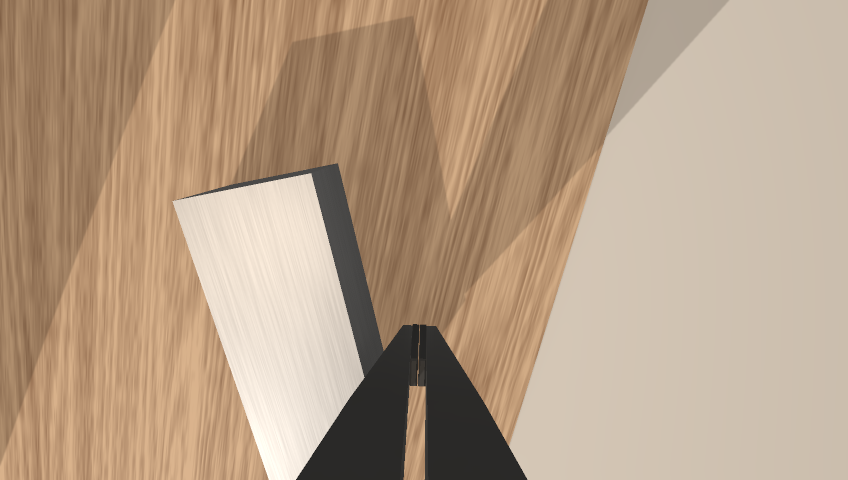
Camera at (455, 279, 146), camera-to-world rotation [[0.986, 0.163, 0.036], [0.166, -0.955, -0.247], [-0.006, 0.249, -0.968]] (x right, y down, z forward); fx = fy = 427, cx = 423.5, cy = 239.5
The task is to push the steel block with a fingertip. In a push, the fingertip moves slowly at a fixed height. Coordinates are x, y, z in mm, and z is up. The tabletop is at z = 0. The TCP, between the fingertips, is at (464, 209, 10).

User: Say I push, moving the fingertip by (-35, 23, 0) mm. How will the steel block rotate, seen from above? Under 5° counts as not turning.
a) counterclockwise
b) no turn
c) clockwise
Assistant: a
